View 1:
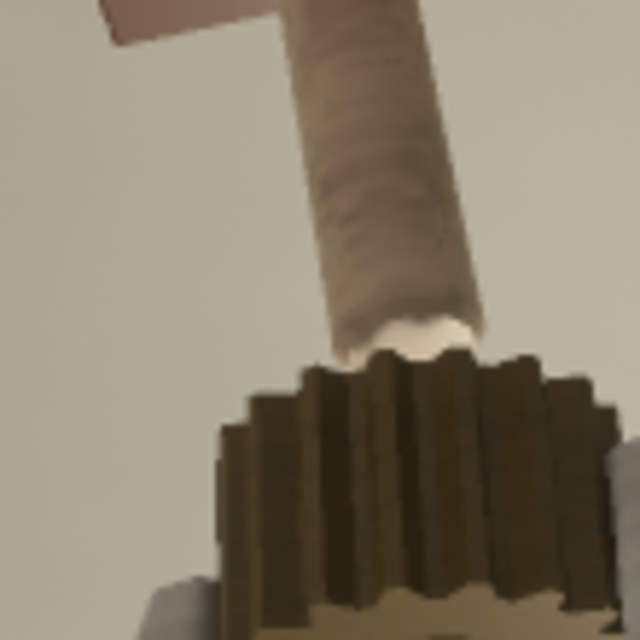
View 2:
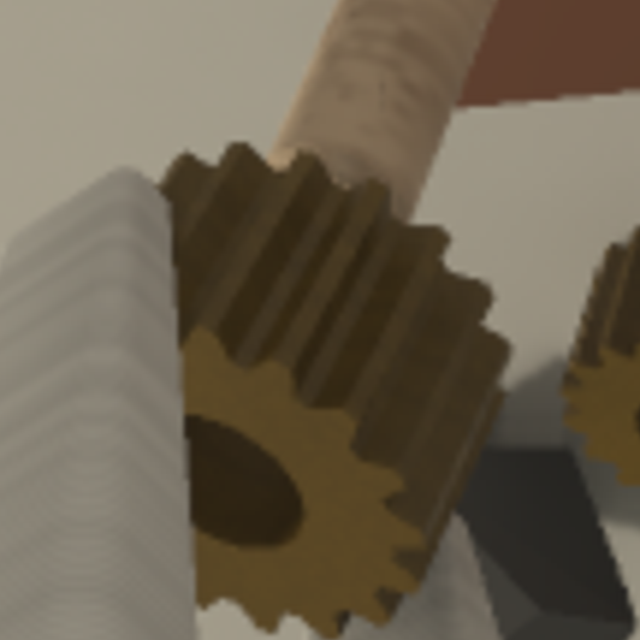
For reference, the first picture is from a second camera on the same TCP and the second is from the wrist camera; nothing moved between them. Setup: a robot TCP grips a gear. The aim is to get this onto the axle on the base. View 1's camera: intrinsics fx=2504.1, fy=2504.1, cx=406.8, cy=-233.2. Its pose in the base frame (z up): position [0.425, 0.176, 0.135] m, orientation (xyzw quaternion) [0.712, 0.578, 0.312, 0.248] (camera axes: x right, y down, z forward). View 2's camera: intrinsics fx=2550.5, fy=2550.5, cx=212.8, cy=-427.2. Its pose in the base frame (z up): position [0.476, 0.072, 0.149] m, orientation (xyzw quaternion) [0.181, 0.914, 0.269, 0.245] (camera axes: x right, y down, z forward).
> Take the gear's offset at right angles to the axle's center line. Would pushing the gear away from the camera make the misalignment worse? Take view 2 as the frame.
No
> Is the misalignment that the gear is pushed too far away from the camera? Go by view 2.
No
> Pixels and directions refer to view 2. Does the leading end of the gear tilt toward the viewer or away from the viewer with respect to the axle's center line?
Away
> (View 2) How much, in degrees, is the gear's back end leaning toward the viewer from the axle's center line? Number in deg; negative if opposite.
+3
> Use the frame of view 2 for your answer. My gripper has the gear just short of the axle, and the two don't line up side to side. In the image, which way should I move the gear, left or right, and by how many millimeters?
Left, 1.3 mm
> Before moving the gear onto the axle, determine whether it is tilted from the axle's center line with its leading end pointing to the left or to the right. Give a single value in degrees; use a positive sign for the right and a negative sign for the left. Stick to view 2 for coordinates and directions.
+5
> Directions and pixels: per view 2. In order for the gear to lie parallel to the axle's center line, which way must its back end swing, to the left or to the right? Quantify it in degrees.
Right, 5°
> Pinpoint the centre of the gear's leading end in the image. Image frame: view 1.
(418, 444)
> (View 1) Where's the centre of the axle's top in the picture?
(411, 350)
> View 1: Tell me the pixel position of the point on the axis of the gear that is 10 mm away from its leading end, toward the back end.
(430, 608)
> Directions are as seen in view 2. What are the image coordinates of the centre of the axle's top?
(329, 211)
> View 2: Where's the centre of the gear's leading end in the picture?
(317, 300)
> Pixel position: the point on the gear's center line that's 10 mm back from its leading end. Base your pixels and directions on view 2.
(246, 429)
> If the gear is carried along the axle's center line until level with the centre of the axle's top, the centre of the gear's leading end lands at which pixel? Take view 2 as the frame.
(356, 203)
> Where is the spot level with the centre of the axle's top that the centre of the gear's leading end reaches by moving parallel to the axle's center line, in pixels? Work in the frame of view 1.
(399, 334)
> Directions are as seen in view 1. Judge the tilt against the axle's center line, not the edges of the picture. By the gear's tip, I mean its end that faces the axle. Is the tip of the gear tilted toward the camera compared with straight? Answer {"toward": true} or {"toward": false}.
{"toward": true}
